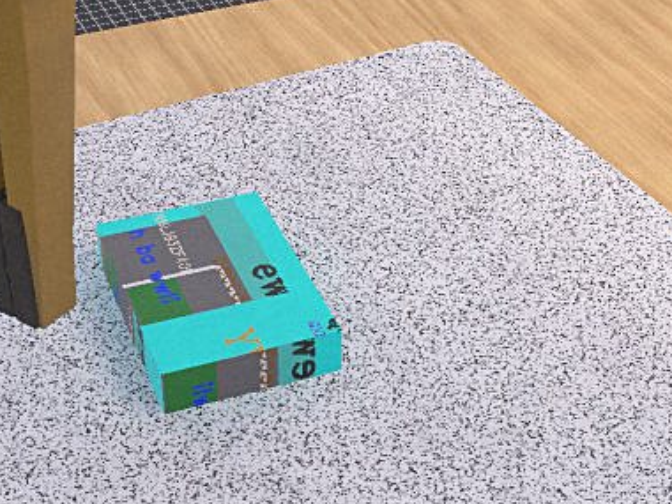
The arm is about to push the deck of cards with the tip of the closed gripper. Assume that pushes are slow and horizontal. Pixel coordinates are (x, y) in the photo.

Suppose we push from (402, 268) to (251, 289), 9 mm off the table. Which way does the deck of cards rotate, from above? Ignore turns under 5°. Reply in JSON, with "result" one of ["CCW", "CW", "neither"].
{"result": "neither"}

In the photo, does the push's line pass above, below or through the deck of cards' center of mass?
Through it

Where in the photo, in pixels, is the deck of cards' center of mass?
(213, 294)

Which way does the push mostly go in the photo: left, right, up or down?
left
